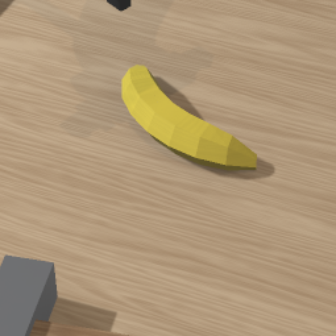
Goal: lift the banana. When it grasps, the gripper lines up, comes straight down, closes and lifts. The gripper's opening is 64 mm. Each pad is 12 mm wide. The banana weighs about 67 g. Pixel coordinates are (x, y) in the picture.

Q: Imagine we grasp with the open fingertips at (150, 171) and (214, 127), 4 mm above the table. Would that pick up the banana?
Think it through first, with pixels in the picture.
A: Way in: clear.
The fingers overlap it by 23 mm from their tips.
Width at the pads: 32 mm
Once gripped, the pads press on it head-on.
Weight: about 67 g
Center of mass: (171, 119), 21 mm horizontally from the middle of where it's gripped
The pads can hold that.
Answer: Yes
